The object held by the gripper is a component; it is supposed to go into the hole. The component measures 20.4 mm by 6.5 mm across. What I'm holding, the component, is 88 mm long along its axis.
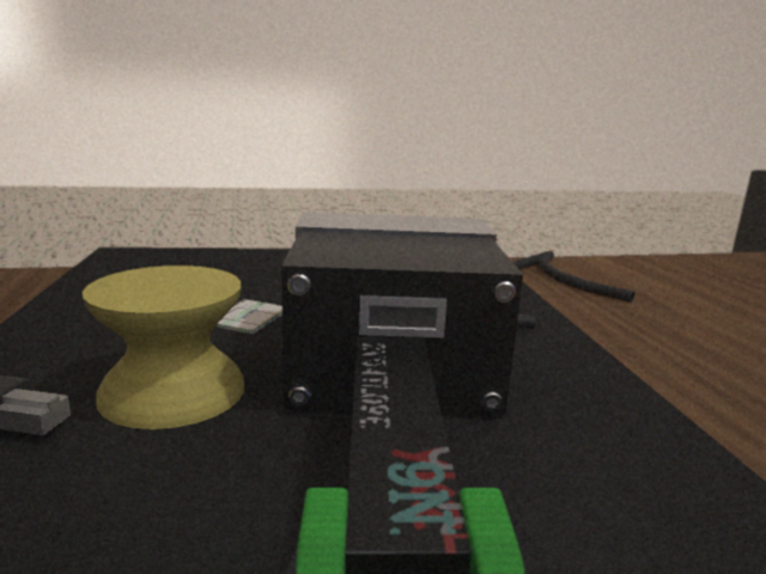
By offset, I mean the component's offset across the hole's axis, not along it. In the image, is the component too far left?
Yes
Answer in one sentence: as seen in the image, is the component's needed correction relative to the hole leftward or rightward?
Its needed correction is rightward.
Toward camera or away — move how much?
8 mm toward the camera.
